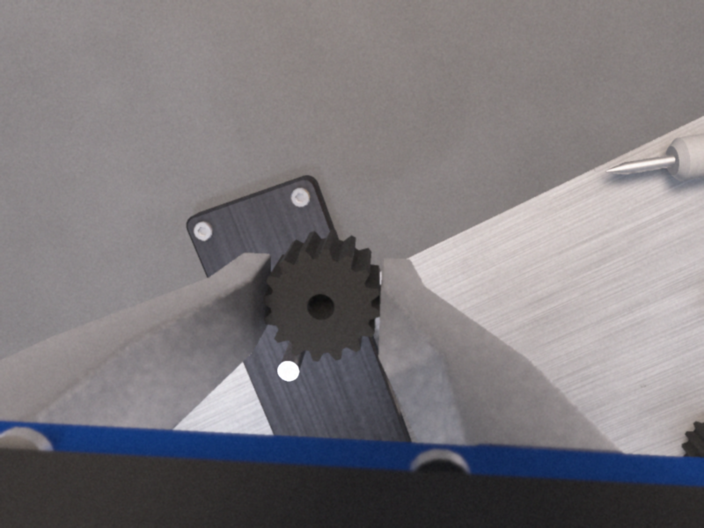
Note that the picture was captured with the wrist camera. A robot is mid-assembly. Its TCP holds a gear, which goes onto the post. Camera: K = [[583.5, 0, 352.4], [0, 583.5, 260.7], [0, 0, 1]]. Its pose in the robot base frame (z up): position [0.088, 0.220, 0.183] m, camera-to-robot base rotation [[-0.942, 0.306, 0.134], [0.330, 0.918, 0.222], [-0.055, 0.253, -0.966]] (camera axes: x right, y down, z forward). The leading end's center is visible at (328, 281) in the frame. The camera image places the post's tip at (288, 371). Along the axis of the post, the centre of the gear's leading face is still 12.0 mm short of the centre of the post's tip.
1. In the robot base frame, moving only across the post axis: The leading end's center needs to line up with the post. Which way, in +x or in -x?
+x
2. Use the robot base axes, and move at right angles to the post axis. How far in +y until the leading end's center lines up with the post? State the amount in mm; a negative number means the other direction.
23
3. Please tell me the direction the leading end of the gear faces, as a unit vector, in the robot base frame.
[-0.01, -0.03, -1.00]
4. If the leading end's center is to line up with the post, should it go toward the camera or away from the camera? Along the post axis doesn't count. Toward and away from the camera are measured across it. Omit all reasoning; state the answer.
away
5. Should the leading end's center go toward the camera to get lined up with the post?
no
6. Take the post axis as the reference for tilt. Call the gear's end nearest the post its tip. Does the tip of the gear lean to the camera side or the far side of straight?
It leans to the camera side, by 2°.
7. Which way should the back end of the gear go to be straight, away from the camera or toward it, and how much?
Toward the camera, 2 degrees.
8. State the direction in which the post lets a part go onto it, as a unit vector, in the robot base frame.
[0.00, 0.00, -1.00]
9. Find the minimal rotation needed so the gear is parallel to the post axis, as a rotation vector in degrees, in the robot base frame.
[2, -1, 0]
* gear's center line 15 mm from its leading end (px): (321, 304)
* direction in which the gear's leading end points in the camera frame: [0.06, -0.29, 0.96]
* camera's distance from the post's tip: 15.9 cm
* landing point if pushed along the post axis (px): (333, 267)
